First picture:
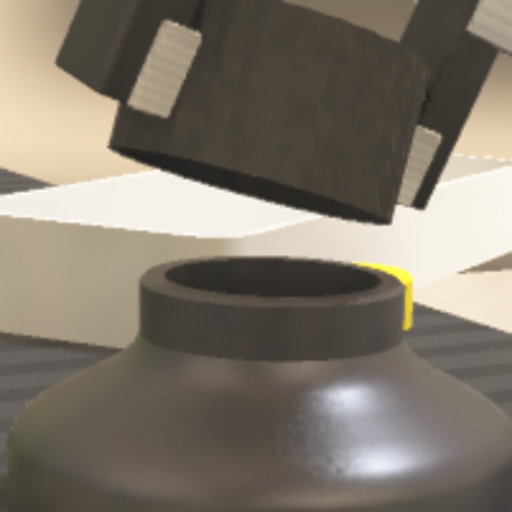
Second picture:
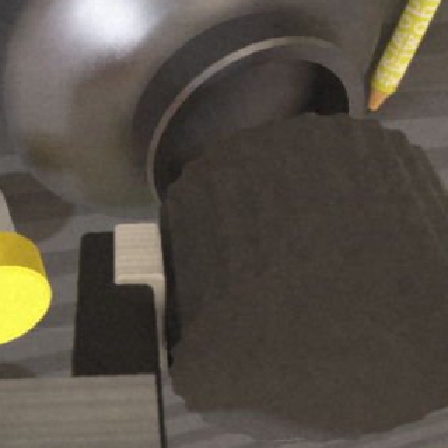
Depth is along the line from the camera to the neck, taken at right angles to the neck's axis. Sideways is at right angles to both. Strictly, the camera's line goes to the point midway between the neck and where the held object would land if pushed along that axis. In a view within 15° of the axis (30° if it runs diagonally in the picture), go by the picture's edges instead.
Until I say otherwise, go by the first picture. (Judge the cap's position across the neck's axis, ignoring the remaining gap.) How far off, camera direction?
5.4 mm too far from the camera.
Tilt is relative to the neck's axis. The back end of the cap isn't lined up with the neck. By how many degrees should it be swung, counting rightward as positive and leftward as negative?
-13°
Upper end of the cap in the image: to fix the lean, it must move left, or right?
left
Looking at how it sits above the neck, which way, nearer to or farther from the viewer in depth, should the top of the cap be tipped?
Toward the viewer
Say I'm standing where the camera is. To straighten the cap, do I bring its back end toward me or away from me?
Toward
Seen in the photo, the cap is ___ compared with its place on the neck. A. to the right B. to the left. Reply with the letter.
B
